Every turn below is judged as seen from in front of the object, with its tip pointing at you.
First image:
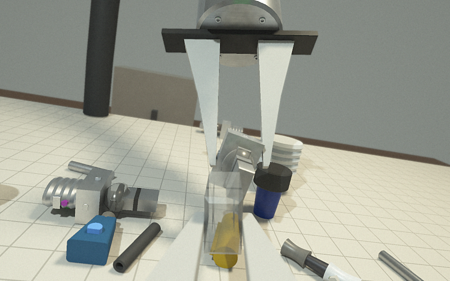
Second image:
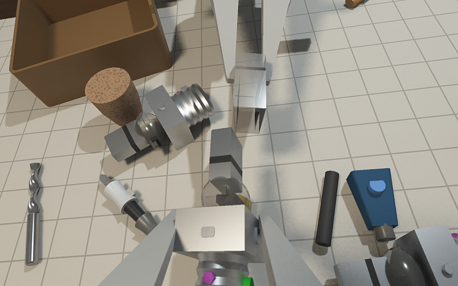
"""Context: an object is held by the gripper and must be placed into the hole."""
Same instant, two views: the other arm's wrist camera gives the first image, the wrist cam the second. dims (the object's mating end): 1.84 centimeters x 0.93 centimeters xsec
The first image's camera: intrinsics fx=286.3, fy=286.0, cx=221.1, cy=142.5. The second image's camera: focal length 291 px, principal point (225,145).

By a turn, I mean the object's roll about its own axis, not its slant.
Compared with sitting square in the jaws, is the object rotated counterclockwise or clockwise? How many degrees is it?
clockwise, 19 deg

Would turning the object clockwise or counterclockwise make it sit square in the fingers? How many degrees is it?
counterclockwise, 19 deg

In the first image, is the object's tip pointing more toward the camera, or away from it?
toward

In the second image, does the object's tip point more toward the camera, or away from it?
away
